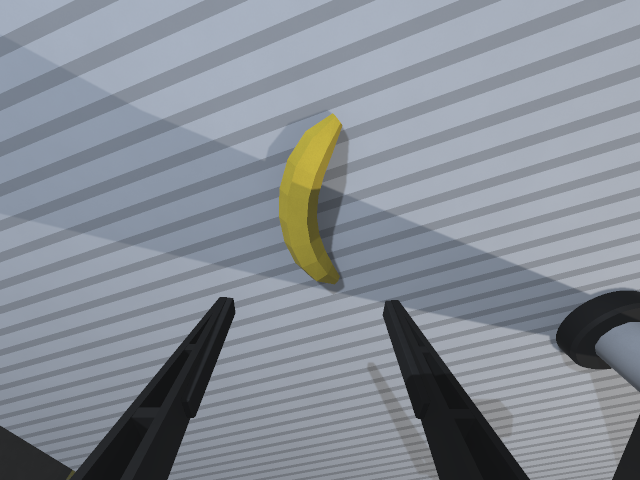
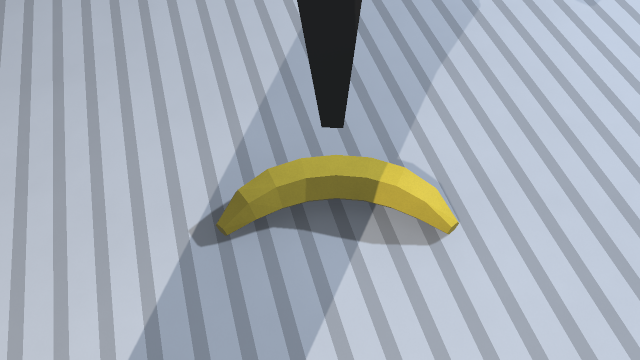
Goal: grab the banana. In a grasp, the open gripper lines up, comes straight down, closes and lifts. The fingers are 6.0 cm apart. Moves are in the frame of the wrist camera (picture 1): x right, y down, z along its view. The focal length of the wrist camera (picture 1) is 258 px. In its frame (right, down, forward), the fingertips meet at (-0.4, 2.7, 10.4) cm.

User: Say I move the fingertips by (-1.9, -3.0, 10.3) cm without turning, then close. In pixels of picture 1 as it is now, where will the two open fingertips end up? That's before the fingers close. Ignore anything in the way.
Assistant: (253, 235) and (328, 237)

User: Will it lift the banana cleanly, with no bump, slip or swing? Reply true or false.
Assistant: true
